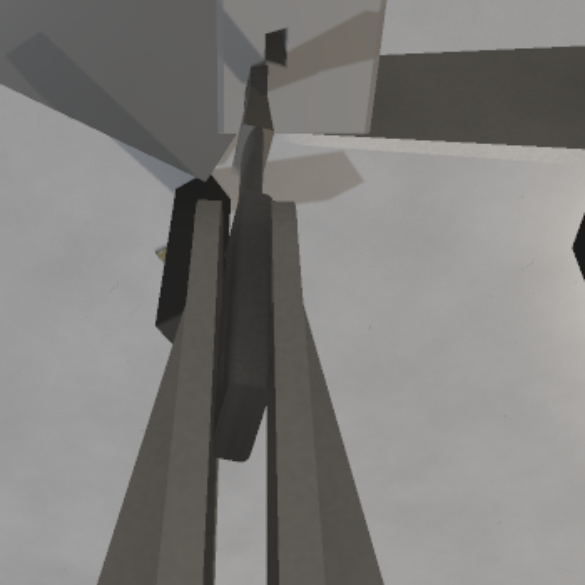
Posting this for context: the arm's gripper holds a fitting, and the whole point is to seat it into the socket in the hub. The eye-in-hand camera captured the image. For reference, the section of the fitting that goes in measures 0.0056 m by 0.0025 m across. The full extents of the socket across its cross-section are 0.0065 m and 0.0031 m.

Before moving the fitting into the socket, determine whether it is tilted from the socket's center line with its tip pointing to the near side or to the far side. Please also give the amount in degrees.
12 deg to the far side

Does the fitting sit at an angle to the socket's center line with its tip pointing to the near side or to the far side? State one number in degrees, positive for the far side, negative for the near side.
+12

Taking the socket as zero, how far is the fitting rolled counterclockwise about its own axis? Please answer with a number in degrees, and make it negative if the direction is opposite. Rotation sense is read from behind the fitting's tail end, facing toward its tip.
-12

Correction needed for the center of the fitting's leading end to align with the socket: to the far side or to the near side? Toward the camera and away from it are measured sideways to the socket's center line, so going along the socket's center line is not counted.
Near side

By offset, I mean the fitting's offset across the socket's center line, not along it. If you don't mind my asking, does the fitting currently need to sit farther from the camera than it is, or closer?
closer

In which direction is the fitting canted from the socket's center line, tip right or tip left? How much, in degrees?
1 deg right
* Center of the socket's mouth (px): (275,47)
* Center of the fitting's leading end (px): (255,79)
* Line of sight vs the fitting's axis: 21 deg
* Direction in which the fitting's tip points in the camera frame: [0.05, -0.53, 0.85]

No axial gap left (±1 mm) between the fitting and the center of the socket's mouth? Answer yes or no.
Yes
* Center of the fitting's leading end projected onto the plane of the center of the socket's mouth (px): (255,77)
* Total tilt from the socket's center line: 12 deg
